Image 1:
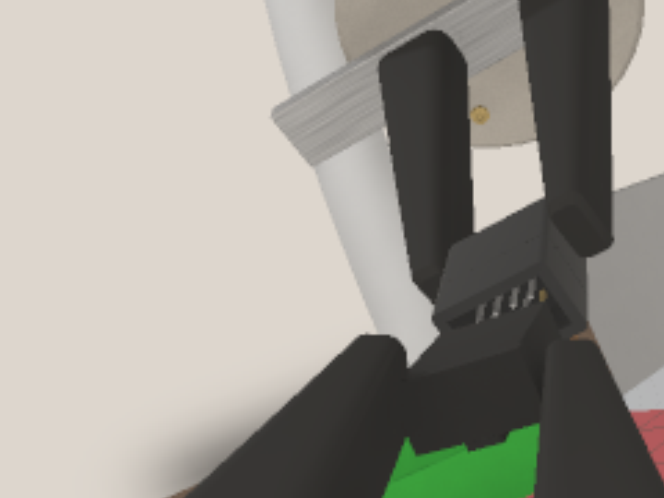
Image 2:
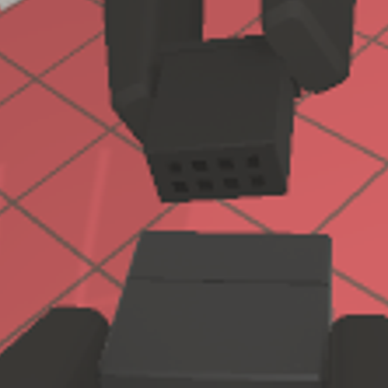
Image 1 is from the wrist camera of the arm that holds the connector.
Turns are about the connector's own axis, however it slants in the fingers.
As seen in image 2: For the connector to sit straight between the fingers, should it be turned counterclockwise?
yes
